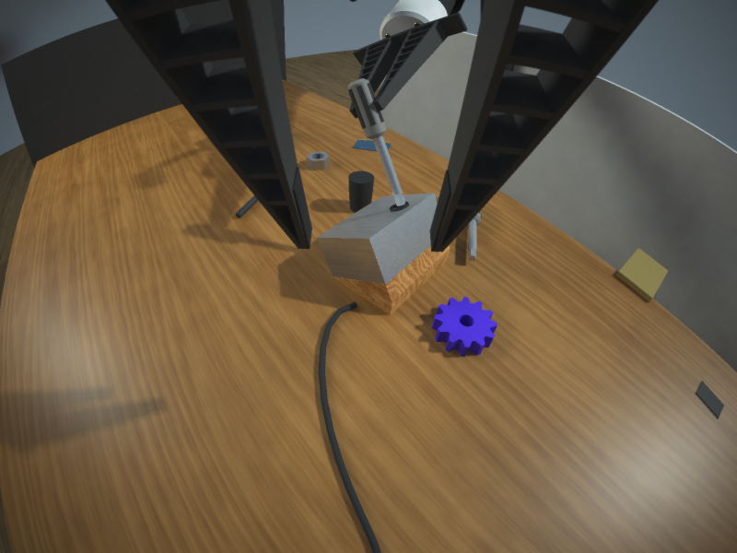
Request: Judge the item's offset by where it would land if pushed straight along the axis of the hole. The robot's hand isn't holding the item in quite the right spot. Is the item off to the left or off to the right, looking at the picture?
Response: It's off to the right.
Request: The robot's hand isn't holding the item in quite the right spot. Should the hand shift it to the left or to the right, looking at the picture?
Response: It should shift it to the left.
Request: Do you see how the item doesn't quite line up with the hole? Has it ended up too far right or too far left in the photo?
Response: It's ended up too far right.
